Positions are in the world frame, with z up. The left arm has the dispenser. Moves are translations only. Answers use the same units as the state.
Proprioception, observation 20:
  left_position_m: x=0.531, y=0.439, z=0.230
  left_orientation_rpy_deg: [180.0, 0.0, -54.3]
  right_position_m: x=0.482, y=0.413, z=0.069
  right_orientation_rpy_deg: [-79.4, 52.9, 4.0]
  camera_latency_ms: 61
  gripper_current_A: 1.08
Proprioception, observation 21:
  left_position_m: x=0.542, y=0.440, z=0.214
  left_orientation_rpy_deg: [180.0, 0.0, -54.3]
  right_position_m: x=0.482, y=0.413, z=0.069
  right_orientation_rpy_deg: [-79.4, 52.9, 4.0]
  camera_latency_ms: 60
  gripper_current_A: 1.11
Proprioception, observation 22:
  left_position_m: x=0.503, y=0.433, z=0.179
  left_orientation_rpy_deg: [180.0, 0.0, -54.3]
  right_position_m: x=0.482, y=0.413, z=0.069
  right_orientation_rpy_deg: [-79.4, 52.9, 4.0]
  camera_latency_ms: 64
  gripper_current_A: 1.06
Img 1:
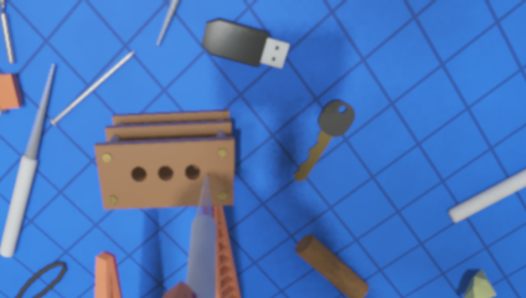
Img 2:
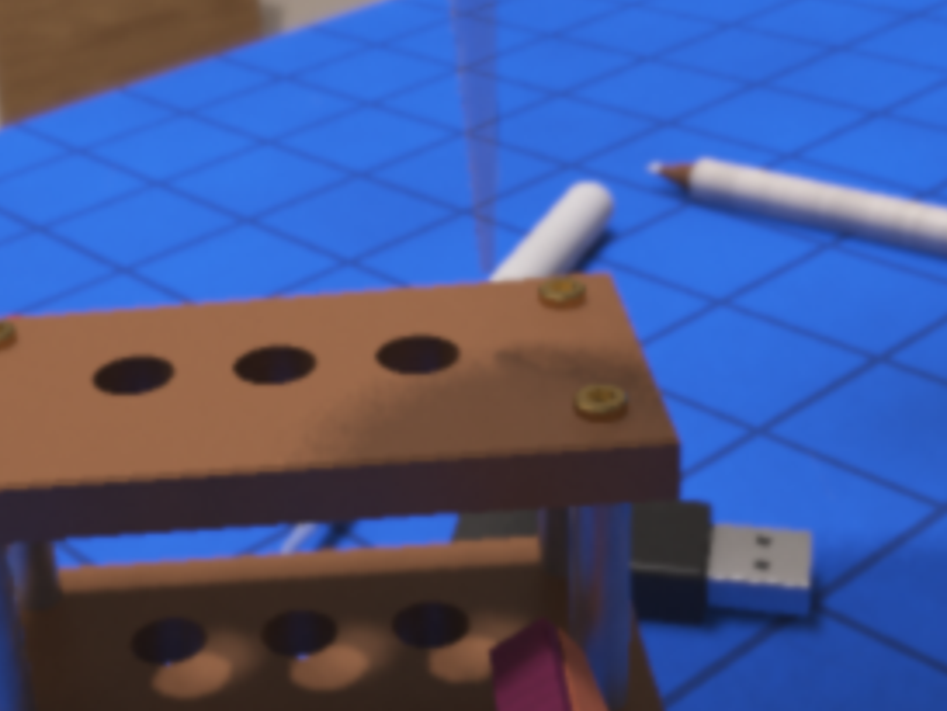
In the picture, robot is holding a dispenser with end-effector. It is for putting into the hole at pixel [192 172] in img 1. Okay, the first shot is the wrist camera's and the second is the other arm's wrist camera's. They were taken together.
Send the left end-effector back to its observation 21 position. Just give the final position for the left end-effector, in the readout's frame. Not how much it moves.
x=0.542, y=0.440, z=0.214
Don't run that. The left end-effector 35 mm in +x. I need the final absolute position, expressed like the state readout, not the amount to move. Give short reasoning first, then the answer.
Now at x=0.503, y=0.433, z=0.179
Move by x=0.035, y=0.000, z=0.000
x: 0.503 + 0.035 = 0.538
y: 0.433 + 0.000 = 0.433
z: 0.179 + 0.000 = 0.179
Answer: x=0.538, y=0.433, z=0.179
